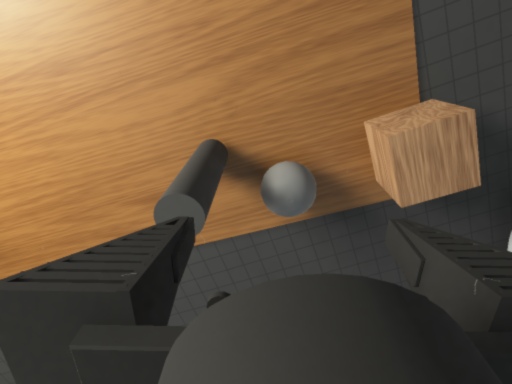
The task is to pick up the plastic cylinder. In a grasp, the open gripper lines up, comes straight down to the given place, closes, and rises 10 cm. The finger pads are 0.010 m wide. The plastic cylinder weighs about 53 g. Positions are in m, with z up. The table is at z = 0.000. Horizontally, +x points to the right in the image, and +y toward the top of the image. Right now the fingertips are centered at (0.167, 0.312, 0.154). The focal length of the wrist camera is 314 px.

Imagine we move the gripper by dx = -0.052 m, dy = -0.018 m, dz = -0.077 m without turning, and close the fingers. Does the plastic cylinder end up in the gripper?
Yes.

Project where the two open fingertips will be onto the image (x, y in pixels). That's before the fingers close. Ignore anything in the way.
(136, 190) and (248, 191)

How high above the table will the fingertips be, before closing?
0.077 m

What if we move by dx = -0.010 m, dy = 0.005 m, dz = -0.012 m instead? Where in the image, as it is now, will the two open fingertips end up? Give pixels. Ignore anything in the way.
(175, 201) and (351, 203)

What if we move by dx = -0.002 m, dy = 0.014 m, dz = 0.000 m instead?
(185, 193) and (386, 195)

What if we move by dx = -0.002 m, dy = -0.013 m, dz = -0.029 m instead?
(204, 221) and (352, 223)

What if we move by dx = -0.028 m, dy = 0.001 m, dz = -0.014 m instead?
(133, 208) and (303, 210)

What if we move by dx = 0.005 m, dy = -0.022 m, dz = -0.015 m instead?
(217, 256) and (376, 258)

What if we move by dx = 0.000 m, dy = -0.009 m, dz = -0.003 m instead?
(199, 246) and (380, 248)

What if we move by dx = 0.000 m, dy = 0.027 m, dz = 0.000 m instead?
(188, 157) and (399, 158)

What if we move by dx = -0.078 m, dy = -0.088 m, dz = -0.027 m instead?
(76, 343) and (198, 345)
